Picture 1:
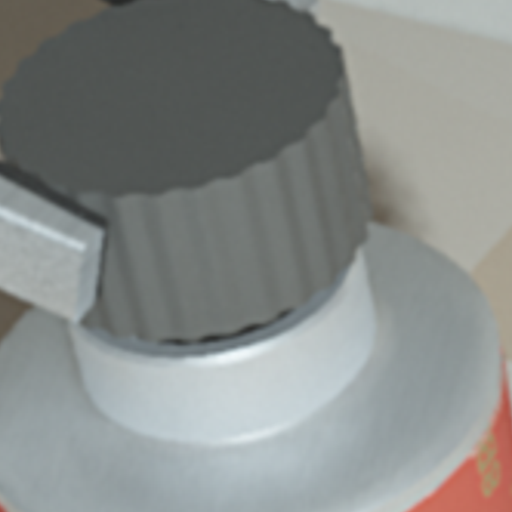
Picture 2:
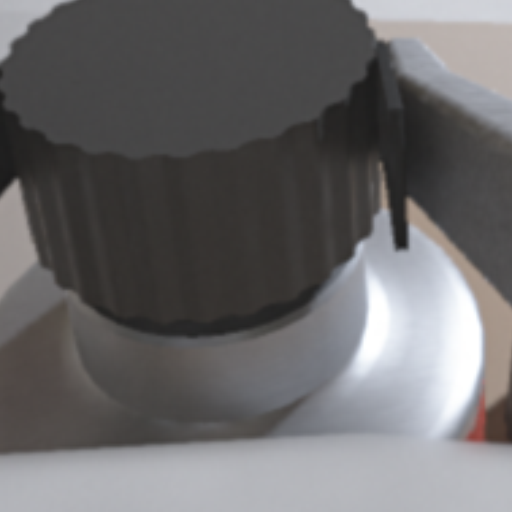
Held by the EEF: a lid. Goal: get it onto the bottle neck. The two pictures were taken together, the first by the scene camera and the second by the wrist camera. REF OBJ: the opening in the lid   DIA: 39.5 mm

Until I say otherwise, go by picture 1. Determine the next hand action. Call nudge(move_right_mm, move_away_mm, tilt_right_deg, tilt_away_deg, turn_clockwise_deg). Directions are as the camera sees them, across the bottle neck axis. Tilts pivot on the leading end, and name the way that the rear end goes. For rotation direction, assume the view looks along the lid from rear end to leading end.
nudge(0.0, 0.0, 0, 0, 0)
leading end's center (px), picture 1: [202, 232]
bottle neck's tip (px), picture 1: [210, 265]
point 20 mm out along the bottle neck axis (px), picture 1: [181, 140]
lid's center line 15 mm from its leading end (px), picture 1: [180, 137]
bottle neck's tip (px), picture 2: [213, 233]
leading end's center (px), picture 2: [208, 199]
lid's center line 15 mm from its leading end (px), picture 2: [196, 100]
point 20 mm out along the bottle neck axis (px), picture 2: [196, 103]
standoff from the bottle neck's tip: 5.4 mm
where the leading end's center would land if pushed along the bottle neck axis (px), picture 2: [213, 233]
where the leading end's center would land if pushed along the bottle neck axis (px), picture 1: [210, 265]
